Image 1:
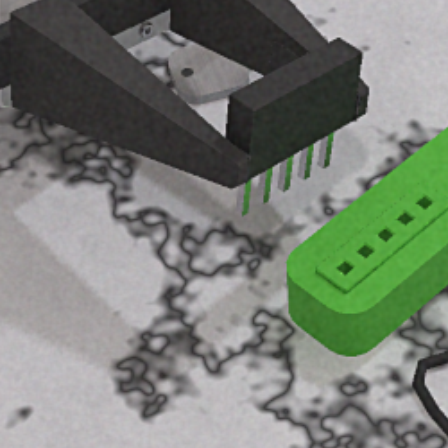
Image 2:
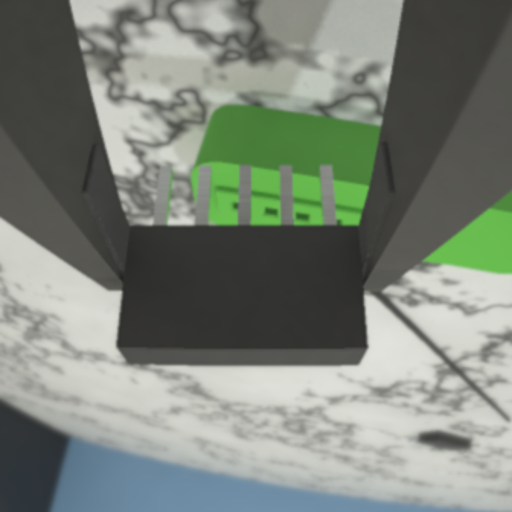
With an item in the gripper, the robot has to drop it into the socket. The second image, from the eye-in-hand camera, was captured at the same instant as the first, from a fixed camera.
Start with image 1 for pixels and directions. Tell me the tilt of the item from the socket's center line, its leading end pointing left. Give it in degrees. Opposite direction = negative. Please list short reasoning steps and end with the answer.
Leading end at (283, 188)
30 mm back along its center line: (294, 101)
If it were straight, that would be at (279, 111)
The difference has a component of 14.8 px right
At about 3.81 px/mm, that's 14.8 / 3.81 = 3.9 mm
Its back end leans asin(3.9 / 30) = 7° that way, so its leading end points left
=> 7
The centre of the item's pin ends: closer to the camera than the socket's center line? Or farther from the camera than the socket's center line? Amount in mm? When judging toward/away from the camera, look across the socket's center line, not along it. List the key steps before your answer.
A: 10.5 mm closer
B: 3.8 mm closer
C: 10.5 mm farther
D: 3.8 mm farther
Image 1: leading end at (283, 188), socket at (385, 233)
Image 2: leading end at (245, 168), socket at (302, 217)
Let g be the gap along the axis, d the offset away from image 1's camera, and s the offset to the right in image 1
s ≈ -27.6 mm
In image 1 it looks 12.1 mm out along the axis: 0.65 g + 0.76 d + 0.03 s = 12.1
In image 2 it looks -7.6 mm out along the axis: 0.85 g - 0.39 d + 0.36 s = -7.6
Solving: g = 7.6 mm, d = 10.5 mm
=> C
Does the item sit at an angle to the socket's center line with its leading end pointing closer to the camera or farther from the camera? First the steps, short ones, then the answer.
Leading end at (283, 188)
30 mm back along its center line: (294, 101)
If it were straight, that would be at (279, 111)
The difference has a component of 11.4 px farther from the camera
At about 2.71 px/mm, that's 11.4 / 2.71 = 4.2 mm
Its back end leans asin(4.2 / 30) = 8° that way, so its leading end points closer to the camera
=> closer
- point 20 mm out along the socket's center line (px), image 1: (385, 184)
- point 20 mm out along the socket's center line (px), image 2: (288, 290)
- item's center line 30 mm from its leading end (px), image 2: (242, 307)
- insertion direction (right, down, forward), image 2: [0.19, -0.87, 0.46]
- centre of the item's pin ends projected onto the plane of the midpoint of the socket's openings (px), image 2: (253, 139)
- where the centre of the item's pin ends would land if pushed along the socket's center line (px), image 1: (284, 206)
